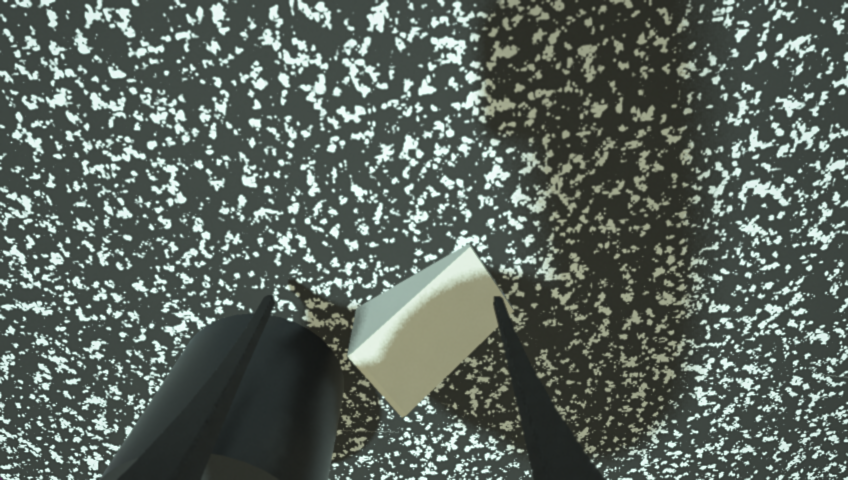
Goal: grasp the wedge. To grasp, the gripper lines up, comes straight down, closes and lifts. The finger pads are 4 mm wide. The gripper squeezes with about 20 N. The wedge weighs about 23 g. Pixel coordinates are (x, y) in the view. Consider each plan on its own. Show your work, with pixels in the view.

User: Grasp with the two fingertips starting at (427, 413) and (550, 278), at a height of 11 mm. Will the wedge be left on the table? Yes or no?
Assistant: Way in: clear.
Between the pads: nothing. They close 1 mm to the side of it.
Answer: Yes

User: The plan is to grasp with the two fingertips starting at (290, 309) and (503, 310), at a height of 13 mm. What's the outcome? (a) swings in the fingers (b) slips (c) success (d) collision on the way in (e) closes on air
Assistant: Way in: clear.
The fingers overlap it by 10 mm from their tips.
They meet a corner or a slope.
That's too steep for friction to hold.
Answer: b
